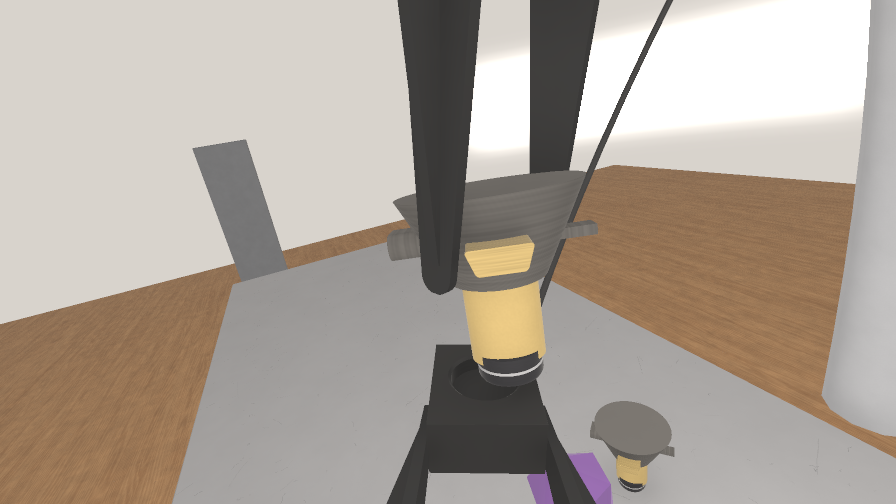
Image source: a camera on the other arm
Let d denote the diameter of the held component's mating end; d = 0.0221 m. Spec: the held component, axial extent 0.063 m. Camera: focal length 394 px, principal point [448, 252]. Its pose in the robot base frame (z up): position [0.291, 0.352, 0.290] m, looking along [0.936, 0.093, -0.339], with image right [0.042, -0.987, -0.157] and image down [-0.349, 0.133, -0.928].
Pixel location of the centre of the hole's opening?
[484, 375]

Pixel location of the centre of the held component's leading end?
[511, 368]

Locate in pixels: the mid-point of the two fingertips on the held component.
[498, 266]

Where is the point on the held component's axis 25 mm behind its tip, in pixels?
[502, 301]

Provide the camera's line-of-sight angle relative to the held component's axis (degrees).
59

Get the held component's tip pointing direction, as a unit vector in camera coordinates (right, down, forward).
[0.16, 0.96, 0.23]

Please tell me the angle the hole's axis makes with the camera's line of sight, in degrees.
53

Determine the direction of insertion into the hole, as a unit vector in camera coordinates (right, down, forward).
[0.03, 0.94, 0.34]

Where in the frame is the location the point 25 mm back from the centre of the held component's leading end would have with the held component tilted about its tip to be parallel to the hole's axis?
[513, 303]

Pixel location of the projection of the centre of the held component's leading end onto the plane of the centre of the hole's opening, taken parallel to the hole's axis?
[510, 380]

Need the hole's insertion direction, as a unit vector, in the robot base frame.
[-0.01, 0.13, -0.99]

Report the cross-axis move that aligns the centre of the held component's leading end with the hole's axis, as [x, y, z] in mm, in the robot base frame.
[2.8, 8.9, 1.1]

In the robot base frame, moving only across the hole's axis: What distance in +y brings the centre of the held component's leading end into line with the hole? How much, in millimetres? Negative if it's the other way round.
+8.9

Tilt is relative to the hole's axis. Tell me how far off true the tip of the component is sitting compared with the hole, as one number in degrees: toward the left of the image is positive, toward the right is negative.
-8°

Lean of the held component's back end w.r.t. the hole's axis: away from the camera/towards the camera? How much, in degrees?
5° away

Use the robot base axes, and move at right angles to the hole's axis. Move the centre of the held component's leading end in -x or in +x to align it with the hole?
+x

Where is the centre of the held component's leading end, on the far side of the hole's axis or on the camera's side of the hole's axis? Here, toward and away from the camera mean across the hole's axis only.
camera's side

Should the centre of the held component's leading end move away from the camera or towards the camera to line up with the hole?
away

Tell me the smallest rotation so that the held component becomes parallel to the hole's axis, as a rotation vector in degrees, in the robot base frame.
[8, -6, -1]

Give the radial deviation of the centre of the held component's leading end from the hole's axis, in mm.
9.4

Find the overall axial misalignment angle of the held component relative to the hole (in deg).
9
